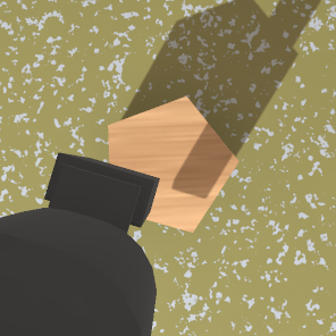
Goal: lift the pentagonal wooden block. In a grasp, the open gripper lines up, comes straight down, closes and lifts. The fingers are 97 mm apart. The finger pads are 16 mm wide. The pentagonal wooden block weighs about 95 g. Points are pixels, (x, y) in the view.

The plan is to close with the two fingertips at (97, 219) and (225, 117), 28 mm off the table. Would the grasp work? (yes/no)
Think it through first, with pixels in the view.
Way in: clear.
The fingers overlap it by 11 mm from their tips.
Width at the pads: 74 mm
Once gripped, the pads press on it head-on.
Weight: about 95 g
Center of mass: (167, 165), 3 mm horizontally from the middle of where it's gripped
The pads can hold that.
Answer: yes
